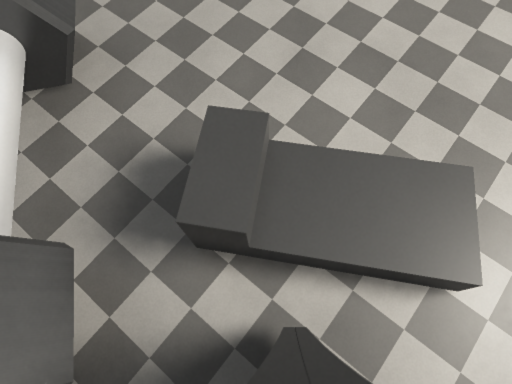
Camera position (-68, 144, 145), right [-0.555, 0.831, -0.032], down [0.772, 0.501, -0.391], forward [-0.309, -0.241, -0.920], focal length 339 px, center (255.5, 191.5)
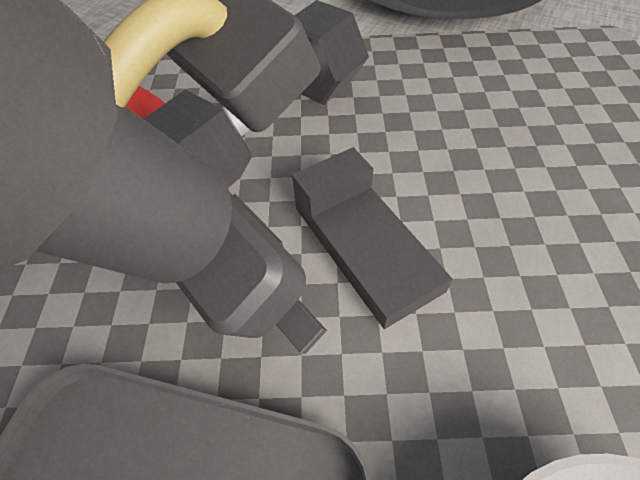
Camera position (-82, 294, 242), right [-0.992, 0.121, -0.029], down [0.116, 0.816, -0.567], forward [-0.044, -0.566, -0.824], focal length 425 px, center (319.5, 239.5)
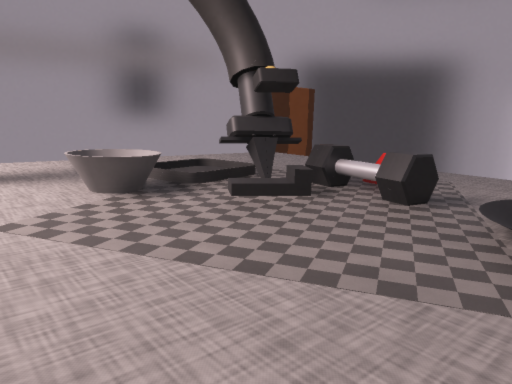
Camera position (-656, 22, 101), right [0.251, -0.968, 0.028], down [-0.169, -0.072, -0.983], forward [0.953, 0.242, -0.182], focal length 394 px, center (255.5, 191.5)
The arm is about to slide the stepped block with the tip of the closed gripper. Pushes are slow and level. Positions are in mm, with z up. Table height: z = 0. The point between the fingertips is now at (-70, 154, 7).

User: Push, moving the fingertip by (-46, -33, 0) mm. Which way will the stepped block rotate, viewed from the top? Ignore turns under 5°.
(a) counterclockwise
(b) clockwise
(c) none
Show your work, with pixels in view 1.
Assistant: The push goes from (294, 347) to (285, 204).
In view 1, it goes mostly up.
The center of mass is at (312, 202). Projected to the push's height, it's at (310, 207).
The push's line passes left of the center of mass.
Pushing up, left of the center of mass, turns it clockwise.
Answer: b

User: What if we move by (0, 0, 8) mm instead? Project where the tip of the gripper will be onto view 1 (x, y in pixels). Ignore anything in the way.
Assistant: (296, 348)

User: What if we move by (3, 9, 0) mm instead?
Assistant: (312, 371)
